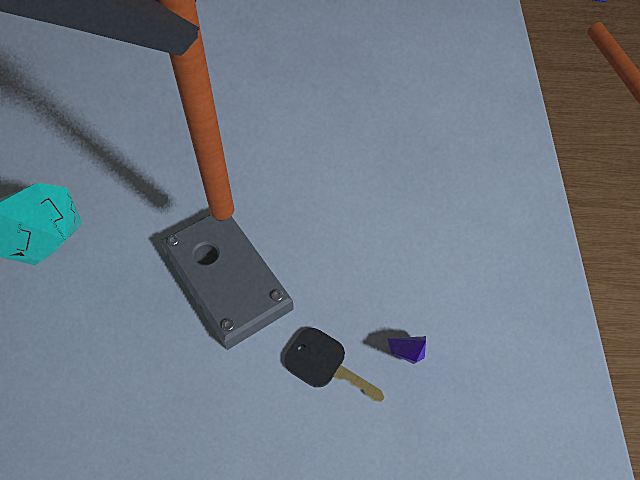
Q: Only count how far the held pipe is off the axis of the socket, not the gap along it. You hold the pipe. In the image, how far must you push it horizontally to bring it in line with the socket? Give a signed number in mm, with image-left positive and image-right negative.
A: +12.8 mm
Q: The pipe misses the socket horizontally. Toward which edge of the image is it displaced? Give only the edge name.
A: right
